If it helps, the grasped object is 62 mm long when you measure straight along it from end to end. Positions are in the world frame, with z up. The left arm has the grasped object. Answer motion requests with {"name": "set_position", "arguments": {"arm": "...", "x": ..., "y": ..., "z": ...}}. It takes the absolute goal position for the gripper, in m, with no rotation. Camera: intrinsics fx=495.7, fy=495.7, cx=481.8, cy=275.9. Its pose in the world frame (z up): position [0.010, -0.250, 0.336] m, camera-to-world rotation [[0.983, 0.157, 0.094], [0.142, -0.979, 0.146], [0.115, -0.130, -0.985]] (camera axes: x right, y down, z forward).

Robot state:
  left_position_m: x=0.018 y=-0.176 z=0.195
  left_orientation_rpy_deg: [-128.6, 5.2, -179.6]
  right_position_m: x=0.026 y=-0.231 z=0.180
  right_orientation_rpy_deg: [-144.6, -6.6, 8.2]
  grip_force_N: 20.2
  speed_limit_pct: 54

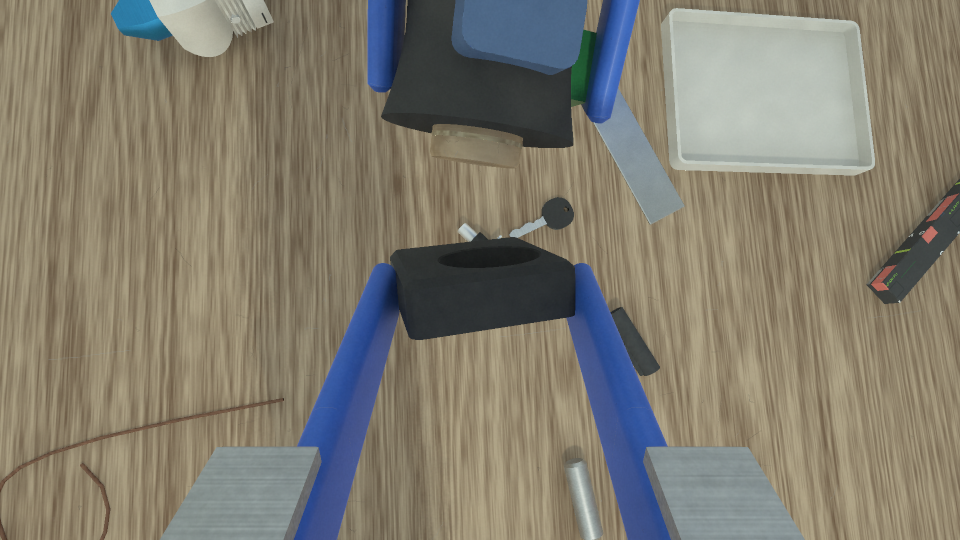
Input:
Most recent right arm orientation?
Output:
[-144.6, -6.6, 8.2]
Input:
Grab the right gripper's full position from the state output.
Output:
x=0.026 y=-0.231 z=0.180
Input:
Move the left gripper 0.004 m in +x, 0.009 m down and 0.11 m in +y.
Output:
{"name": "set_position", "arguments": {"arm": "left", "x": 0.022, "y": -0.066, "z": 0.186}}
